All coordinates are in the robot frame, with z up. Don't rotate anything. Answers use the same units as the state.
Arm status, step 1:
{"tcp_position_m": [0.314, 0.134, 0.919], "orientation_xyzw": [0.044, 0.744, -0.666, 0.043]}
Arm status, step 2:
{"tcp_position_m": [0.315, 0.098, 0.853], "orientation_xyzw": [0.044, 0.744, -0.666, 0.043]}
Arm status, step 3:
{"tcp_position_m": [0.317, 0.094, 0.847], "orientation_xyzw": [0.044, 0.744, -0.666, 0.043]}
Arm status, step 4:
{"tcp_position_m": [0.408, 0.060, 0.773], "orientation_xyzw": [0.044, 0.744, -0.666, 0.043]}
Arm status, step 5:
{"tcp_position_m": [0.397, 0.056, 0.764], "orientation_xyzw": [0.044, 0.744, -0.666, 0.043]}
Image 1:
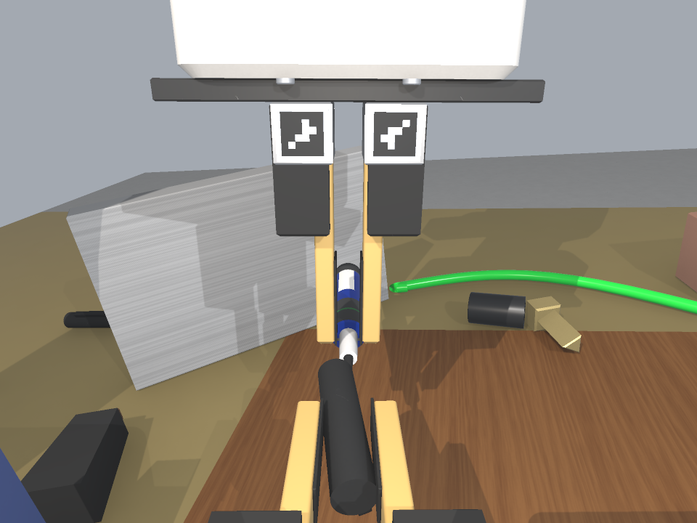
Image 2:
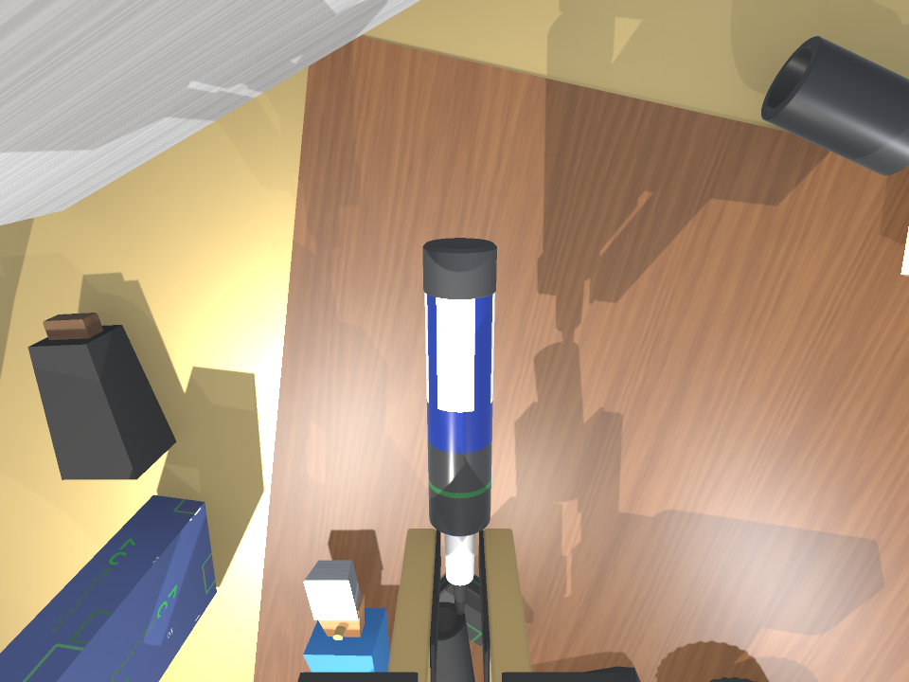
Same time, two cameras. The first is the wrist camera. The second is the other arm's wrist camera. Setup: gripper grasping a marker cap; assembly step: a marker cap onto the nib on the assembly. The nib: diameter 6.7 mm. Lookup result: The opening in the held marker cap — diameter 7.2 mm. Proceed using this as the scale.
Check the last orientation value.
[0.044, 0.744, -0.666, 0.043]
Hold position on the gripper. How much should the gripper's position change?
[0.000, 0.000, 0.000]
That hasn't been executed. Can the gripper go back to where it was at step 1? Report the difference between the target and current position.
[-0.083, 0.078, 0.155]
